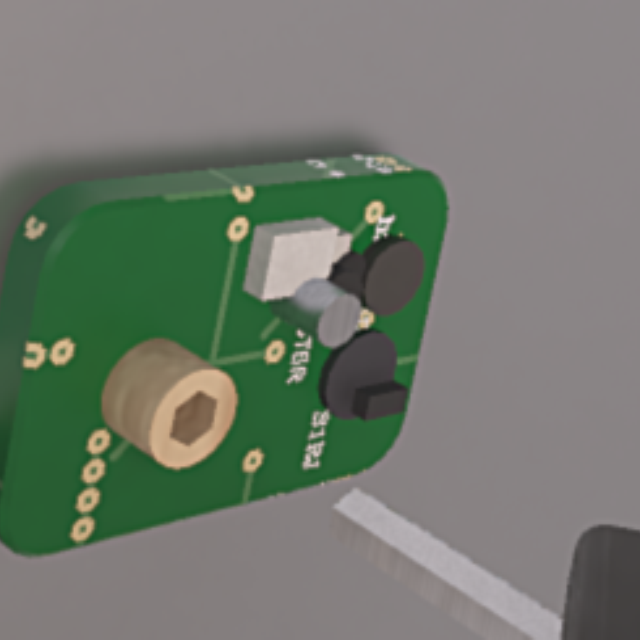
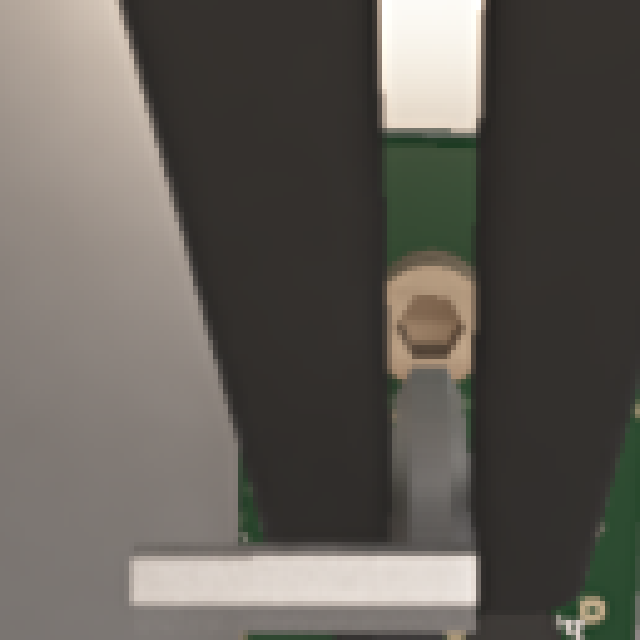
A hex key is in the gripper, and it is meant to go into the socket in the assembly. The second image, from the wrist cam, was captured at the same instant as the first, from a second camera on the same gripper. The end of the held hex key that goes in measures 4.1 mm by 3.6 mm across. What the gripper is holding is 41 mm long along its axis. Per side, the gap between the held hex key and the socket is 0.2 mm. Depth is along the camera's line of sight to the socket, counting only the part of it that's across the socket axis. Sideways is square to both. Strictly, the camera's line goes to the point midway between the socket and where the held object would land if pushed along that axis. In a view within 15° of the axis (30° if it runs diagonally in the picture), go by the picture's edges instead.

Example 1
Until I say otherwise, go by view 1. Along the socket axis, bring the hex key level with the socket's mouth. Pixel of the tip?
(202, 418)
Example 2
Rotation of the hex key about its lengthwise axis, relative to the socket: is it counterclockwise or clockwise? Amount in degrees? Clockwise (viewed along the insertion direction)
2° counterclockwise
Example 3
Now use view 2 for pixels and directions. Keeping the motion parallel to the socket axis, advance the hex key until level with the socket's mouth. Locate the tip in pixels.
(428, 340)
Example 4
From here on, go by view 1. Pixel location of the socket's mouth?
(194, 418)
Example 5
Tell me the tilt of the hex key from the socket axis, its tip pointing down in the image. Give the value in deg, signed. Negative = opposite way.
0
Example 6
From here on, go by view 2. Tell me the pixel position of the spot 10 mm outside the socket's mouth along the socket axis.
(430, 360)
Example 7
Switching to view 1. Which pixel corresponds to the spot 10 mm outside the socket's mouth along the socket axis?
(281, 475)
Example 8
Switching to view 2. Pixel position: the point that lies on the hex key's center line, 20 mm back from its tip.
(430, 484)
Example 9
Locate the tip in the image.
(429, 397)
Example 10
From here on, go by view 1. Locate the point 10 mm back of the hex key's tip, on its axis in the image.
(446, 577)
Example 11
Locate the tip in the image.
(347, 512)
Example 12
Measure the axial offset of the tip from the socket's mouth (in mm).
16
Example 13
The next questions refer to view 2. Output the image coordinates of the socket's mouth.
(430, 327)
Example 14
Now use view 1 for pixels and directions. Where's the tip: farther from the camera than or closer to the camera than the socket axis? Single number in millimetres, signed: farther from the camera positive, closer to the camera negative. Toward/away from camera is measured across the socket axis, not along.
+1
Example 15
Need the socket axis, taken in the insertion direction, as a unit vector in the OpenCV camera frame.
[-0.76, -0.29, 0.58]
